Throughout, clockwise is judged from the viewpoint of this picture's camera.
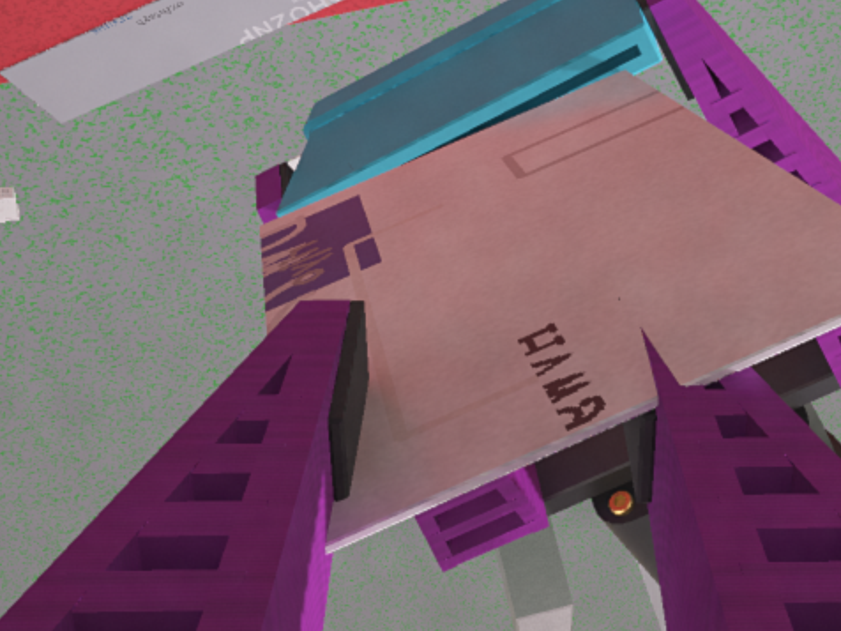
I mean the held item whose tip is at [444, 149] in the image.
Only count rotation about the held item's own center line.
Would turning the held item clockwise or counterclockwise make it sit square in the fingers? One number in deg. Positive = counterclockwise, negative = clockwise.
-21
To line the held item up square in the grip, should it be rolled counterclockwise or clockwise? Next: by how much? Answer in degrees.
21° clockwise
